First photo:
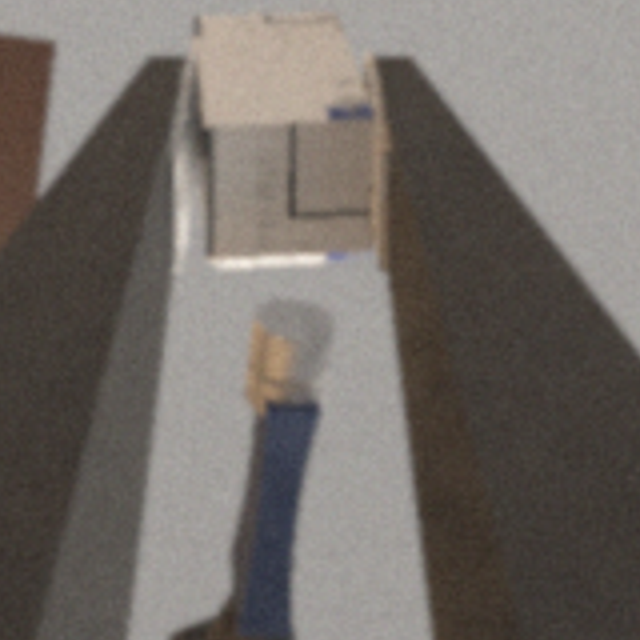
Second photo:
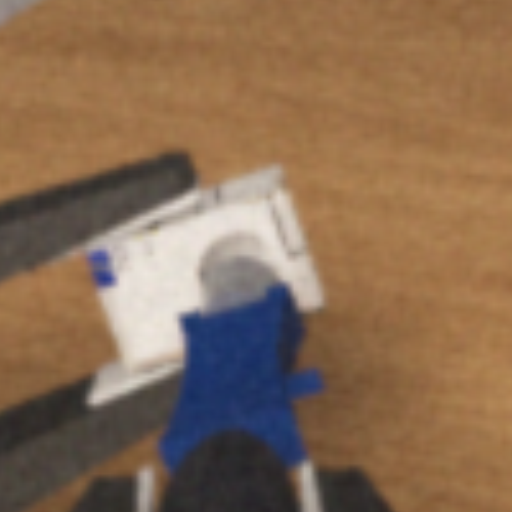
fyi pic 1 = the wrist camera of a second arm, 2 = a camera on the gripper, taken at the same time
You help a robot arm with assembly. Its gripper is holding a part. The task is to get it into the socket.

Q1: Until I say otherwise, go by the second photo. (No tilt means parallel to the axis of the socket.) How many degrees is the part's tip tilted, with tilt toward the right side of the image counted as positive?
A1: 3°
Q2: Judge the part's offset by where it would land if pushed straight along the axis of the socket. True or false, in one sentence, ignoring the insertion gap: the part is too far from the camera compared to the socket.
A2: False, it is not too far from the camera.
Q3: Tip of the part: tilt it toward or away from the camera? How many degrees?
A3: Away, 8°
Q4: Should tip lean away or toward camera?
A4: away
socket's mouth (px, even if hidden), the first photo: [275, 180]
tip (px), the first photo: [295, 319]
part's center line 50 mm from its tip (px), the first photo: [256, 608]
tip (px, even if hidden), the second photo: [243, 293]
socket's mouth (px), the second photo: [239, 272]
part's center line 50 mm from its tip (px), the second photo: [233, 466]
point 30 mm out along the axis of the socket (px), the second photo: [244, 326]
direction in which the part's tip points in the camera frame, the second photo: [0.02, -0.35, 0.94]
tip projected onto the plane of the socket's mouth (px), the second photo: [239, 251]
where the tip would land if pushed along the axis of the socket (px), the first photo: [296, 176]
